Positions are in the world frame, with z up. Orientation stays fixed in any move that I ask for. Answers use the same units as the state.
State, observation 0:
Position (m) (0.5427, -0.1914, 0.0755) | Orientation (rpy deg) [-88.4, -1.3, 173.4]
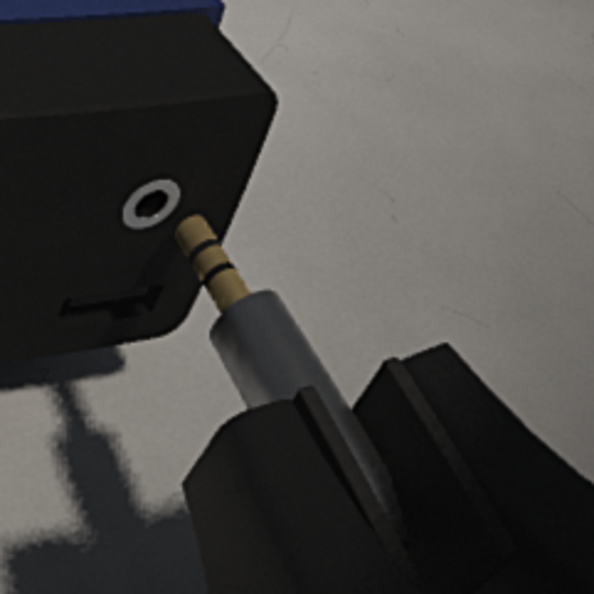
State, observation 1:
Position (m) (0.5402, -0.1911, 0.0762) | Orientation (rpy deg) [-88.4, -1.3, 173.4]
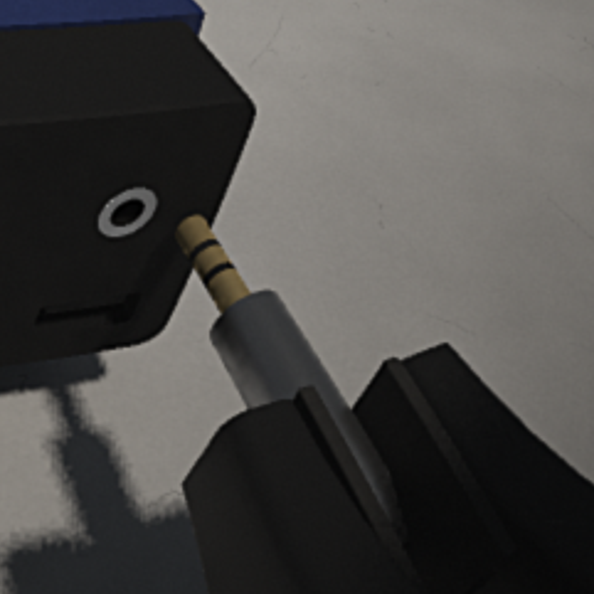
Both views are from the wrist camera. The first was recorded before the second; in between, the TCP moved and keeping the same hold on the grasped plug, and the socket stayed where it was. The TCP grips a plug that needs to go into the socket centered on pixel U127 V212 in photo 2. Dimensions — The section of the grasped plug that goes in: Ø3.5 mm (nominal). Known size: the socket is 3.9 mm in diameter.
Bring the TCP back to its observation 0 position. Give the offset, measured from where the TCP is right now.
(0.0025, -0.0003, -0.0007)
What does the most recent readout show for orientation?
[-88.4, -1.3, 173.4]
